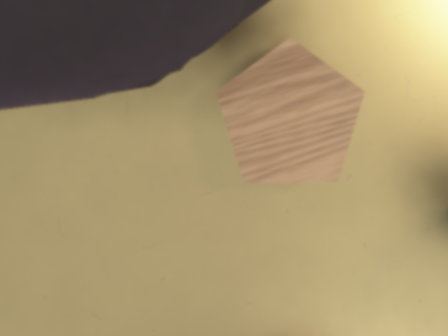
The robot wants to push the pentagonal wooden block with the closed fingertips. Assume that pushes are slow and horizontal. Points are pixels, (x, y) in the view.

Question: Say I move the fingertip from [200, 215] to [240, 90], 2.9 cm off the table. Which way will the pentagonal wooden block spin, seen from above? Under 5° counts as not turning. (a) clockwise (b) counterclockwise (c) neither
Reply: a
